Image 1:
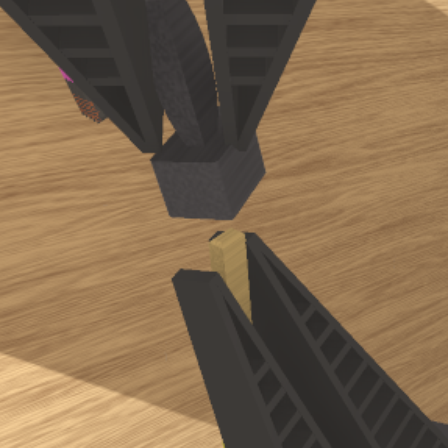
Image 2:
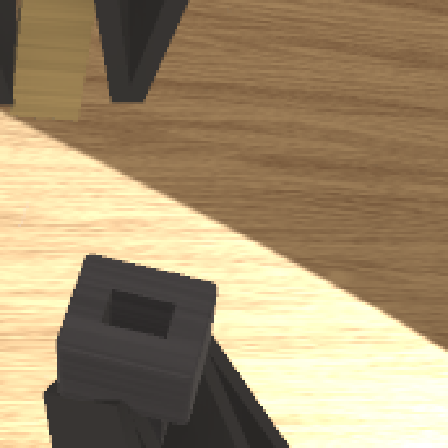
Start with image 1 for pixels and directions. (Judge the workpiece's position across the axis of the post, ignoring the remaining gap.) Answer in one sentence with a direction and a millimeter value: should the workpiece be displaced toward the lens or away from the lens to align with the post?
It should be displaced 20 mm away from the lens.
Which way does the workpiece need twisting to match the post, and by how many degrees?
Clockwise, 17°
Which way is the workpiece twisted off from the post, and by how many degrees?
Counterclockwise, 17°
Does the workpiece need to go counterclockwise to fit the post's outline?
No
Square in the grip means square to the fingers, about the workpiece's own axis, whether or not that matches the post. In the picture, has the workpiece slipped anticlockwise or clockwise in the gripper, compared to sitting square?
clockwise
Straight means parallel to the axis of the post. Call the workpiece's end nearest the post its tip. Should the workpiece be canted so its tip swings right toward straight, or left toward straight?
Left
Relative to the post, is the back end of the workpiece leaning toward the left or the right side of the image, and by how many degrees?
Toward the left side, 9 degrees
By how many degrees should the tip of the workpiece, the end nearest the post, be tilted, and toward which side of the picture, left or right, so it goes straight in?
9° to the left
